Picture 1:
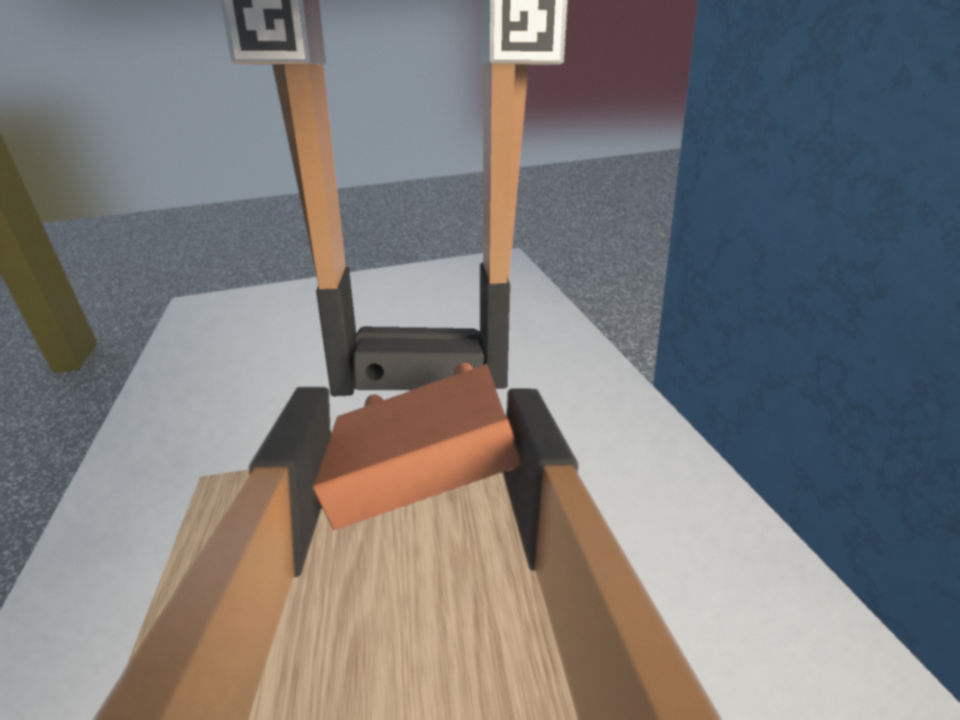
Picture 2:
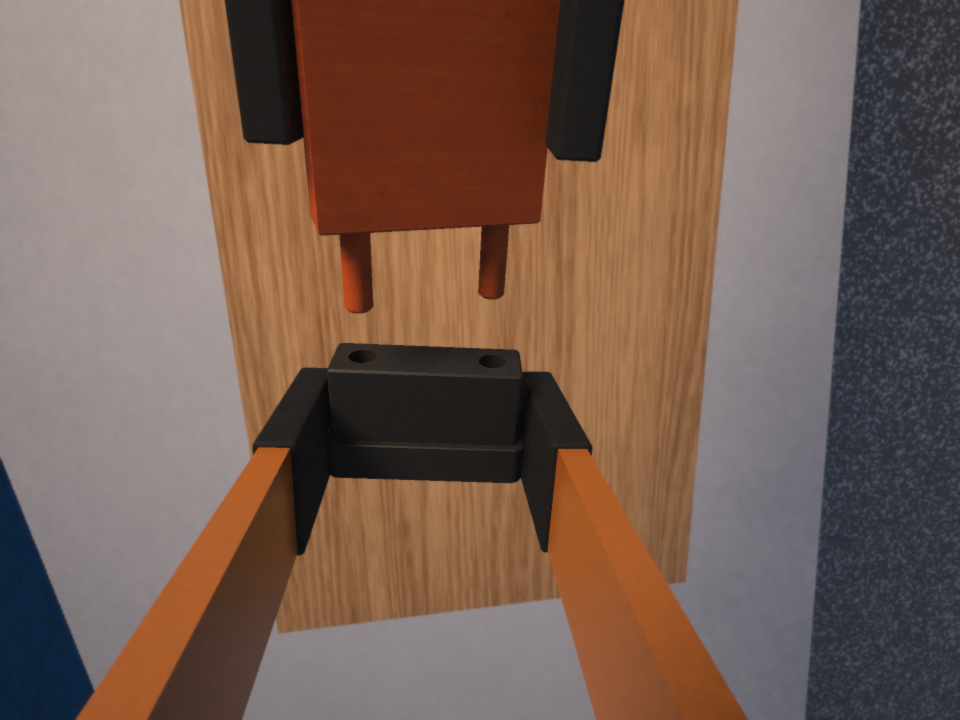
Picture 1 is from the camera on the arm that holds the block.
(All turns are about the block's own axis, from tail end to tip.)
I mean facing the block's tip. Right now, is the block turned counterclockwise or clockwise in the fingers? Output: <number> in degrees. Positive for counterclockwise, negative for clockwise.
-21
